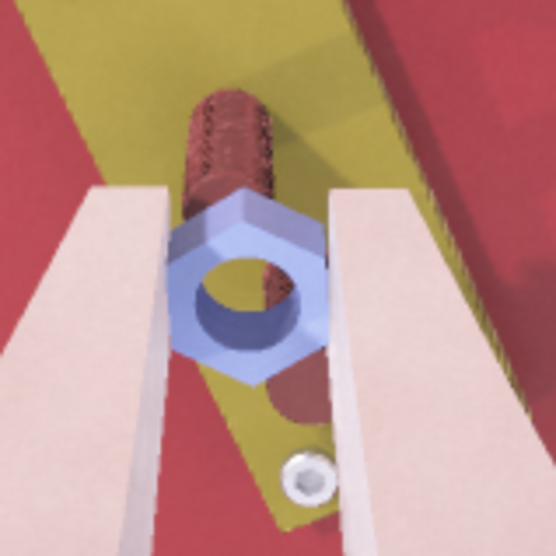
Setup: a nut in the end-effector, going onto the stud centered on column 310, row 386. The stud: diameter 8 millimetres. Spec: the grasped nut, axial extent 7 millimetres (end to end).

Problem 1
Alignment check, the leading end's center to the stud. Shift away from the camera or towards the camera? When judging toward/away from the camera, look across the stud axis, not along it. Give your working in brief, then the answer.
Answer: Leading end at (249, 266), stud at (310, 386)
Gap along the axis ≈ 1.4 mm
Pushed straight on, it lands at (249, 259)
Its miss has a component of 129.1 px towards the camera
Scale that way ≈ 10.68 px/mm
Offset = 129.1 / 10.68 = 12.1 mm
=> Away
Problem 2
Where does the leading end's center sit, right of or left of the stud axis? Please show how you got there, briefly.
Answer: Leading end at (249, 266), stud at (310, 386)
Gap along the axis ≈ 1.4 mm
Pushed straight on, it lands at (249, 259)
Its miss has a component of 56.6 px left
Scale that way ≈ 11.71 px/mm
Offset = 56.6 / 11.71 = 4.8 mm
=> Left
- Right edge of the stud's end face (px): (355, 385)
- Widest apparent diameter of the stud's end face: 89 px
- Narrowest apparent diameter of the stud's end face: 80 px
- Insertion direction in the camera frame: [0.02, -0.27, 0.96]
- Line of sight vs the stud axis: 28 degrees
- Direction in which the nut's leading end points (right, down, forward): [0.03, -0.31, 0.95]
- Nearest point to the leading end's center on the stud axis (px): (311, 394)
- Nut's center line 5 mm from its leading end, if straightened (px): (249, 292)
